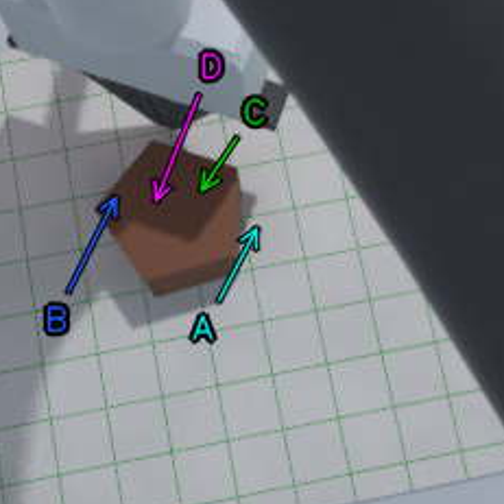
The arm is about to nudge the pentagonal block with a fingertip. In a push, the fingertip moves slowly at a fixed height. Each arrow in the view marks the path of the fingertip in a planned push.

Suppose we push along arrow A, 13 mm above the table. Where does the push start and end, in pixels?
From [218, 300] to [256, 229]

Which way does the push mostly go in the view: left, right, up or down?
up

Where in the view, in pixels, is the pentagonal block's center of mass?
[177, 220]

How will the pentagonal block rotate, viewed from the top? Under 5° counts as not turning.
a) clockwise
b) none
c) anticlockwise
c
